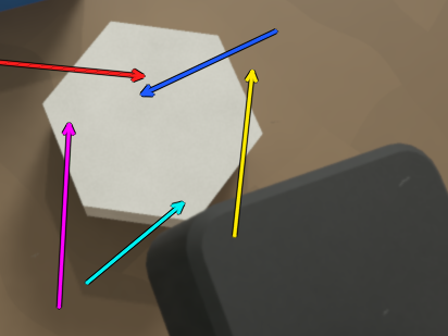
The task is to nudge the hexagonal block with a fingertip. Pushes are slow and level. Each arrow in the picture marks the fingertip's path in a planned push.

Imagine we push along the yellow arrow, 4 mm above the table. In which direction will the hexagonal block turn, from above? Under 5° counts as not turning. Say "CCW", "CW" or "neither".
CCW
